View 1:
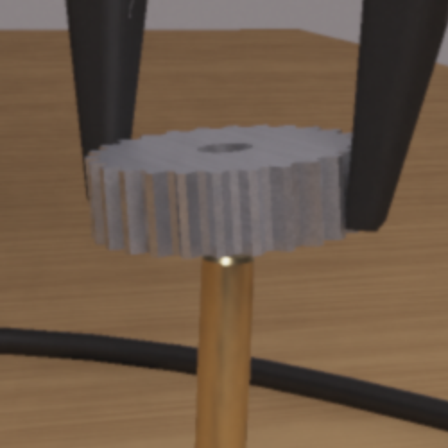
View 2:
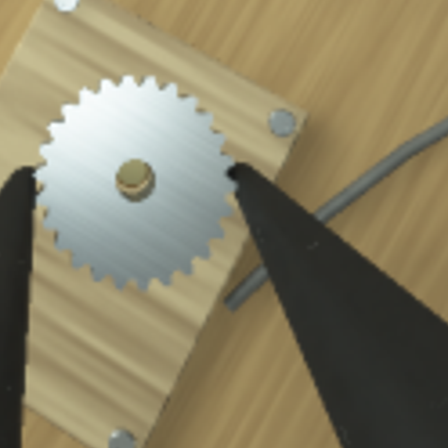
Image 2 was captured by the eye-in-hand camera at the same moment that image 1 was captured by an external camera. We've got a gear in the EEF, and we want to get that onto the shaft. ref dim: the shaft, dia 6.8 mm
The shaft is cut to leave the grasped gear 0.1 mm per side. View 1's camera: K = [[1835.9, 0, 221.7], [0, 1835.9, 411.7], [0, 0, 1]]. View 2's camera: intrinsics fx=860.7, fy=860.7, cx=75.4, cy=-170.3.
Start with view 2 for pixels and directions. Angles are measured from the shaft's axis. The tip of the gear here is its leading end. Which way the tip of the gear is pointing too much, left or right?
It points too much to the left.

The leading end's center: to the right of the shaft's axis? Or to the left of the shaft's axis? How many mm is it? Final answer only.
0.0 mm

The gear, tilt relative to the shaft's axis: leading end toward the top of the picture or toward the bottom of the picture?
down

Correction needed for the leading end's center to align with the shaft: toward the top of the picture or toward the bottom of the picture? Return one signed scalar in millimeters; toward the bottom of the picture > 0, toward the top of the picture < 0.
0.0
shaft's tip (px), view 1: [228, 253]
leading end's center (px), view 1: [229, 227]
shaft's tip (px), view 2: [131, 169]
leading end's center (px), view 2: [131, 172]
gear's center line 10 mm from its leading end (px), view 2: [135, 180]
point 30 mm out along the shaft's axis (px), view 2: [131, 205]
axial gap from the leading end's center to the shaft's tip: 3.4 mm
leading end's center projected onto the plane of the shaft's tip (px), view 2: [131, 169]
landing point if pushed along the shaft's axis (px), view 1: [228, 253]
